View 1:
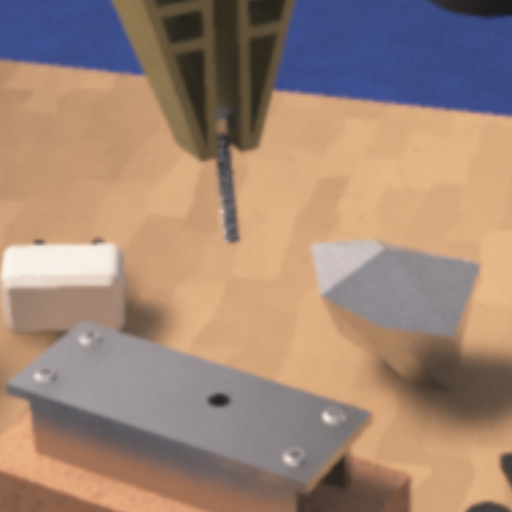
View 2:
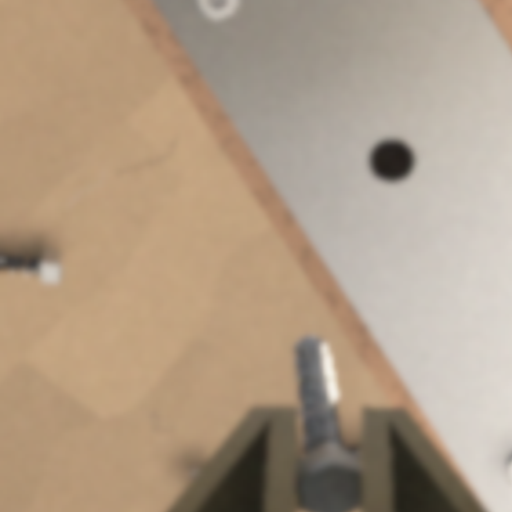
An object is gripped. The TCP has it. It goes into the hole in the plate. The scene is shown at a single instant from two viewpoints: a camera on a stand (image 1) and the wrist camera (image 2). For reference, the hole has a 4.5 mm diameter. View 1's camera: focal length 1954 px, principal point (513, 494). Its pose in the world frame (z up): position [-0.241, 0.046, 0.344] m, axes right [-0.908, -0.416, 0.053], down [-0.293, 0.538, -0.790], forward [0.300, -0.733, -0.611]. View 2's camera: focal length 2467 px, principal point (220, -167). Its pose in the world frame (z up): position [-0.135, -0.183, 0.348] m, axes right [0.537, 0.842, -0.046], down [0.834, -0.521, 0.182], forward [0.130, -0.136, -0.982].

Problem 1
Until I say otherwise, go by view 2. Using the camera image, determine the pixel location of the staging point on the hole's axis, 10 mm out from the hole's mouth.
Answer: (394, 195)
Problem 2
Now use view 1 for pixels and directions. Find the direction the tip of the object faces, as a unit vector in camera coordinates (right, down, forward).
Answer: [0.00, 0.77, 0.64]
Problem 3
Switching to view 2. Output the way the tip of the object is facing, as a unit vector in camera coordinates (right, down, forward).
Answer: [-0.02, -0.18, 0.98]
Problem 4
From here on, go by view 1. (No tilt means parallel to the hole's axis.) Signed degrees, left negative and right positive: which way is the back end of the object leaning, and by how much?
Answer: -3.2°
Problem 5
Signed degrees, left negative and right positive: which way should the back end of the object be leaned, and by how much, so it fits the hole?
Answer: +3.2°
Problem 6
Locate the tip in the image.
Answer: (232, 240)
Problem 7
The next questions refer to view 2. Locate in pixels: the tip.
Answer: (310, 350)
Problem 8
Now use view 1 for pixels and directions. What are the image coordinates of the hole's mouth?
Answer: (219, 400)
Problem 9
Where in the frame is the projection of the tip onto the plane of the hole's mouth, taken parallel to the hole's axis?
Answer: (237, 372)
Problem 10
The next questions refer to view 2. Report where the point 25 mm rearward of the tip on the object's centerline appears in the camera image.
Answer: (328, 482)
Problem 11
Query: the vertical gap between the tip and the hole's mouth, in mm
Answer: 30.0 mm
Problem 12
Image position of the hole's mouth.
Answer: (392, 160)
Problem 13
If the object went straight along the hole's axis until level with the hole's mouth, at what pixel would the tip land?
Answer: (313, 228)
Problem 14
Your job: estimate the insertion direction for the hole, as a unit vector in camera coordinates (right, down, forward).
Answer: [0.05, -0.18, 0.98]
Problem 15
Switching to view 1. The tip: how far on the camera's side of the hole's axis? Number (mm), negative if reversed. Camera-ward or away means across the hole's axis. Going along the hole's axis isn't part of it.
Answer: -9.4
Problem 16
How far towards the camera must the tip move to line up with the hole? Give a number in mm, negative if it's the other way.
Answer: 9.4
